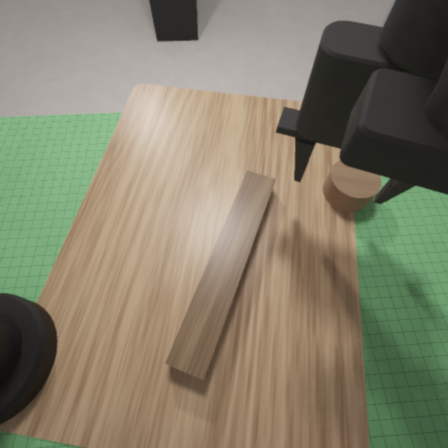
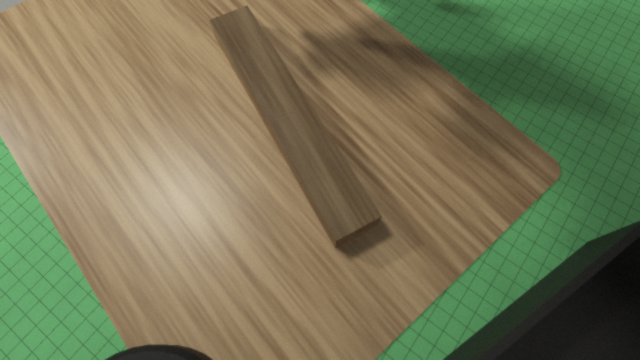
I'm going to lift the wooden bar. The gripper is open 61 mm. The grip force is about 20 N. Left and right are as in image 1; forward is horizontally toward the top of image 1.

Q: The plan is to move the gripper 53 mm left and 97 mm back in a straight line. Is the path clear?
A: Yes.
